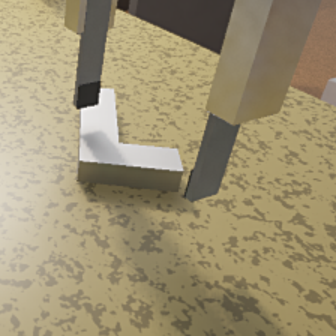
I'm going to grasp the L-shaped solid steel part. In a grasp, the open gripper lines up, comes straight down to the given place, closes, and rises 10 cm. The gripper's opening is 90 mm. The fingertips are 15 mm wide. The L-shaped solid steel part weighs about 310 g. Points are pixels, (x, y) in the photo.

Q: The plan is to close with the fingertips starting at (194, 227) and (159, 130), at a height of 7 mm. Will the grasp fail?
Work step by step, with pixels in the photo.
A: Way in: clear.
The fingers overlap it by 7 mm from their tips.
Width at the pads: 22 mm
Once gripped, the pads press on it head-on.
Weight: about 310 g
Center of mass: (109, 138), 43 mm horizontally from the middle of where it's gripped
The pads can hold that.
Answer: No
